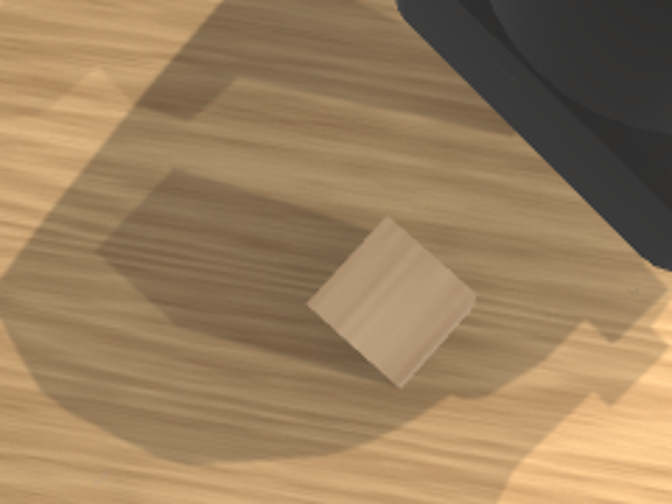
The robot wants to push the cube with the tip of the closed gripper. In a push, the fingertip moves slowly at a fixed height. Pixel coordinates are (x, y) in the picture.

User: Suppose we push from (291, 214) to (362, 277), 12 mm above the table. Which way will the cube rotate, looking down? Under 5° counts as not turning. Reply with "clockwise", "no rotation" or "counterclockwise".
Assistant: no rotation
